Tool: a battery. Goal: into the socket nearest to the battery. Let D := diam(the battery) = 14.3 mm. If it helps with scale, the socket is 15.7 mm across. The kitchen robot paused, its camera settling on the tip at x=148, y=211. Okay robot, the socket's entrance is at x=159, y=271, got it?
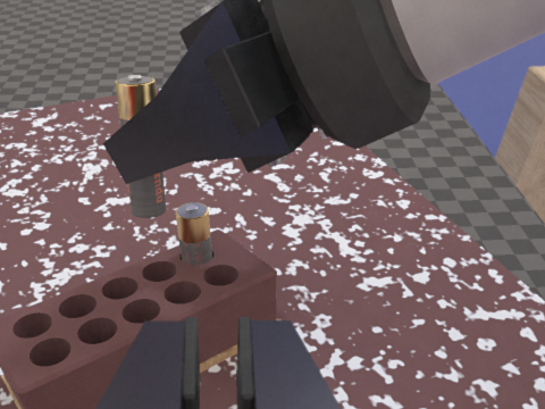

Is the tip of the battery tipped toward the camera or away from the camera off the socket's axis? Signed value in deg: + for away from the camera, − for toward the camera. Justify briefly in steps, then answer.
If it were straight, the battery would be seen about 62° from end-on
It's seen about 67° from end-on
Its back end leans 67 - 62 = 5° away from the camera, so its tip points toward the camera
Answer: -5
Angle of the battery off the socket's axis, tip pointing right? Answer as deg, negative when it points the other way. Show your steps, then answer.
Tip at x=148, y=211
50 mm back along its center line: x=134, y=80
If it were straight, that would be at x=127, y=84
The difference has a component of 8.1 px right
At about 2.83 px/mm, that's 8.1 / 2.83 = 2.9 mm
Its back end leans asin(2.9 / 50) = 3° that way, so its tip points left
Answer: -3
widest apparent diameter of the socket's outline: 35 px
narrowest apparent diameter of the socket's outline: 20 px
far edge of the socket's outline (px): x=157, y=261
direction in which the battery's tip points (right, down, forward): [0.02, 0.80, 0.60]
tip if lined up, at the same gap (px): x=149, y=213
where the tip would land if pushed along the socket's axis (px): x=158, y=268
